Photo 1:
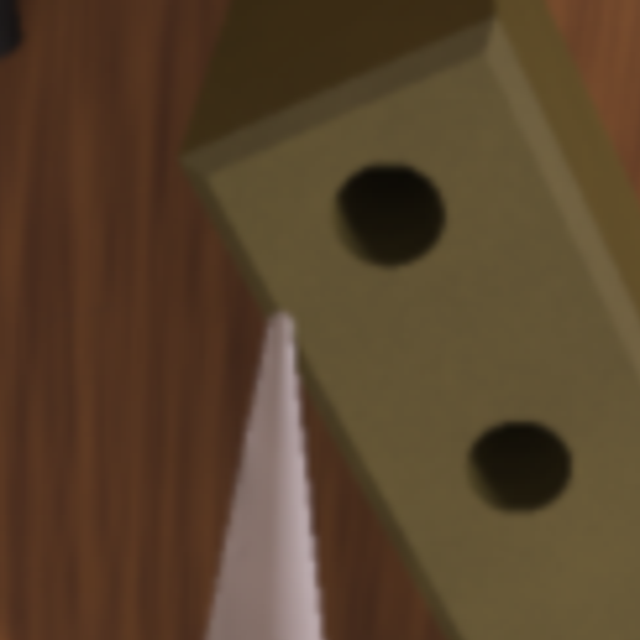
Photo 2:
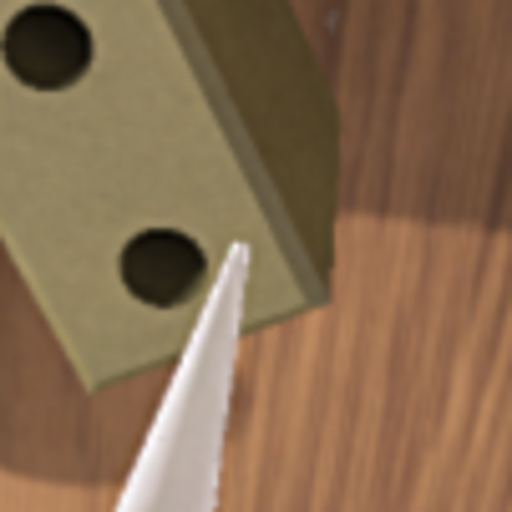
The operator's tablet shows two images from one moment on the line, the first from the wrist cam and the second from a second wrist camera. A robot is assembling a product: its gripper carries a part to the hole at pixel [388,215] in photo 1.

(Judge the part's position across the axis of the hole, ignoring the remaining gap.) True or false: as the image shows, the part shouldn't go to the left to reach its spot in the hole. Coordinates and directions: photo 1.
True
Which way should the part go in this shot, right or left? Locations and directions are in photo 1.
It should go right.
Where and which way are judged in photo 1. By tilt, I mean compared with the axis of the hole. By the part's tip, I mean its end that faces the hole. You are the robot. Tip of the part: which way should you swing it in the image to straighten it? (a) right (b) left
a
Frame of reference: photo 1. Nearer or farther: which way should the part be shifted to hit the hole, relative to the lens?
Nearer
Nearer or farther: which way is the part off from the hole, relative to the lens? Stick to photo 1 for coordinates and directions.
Farther
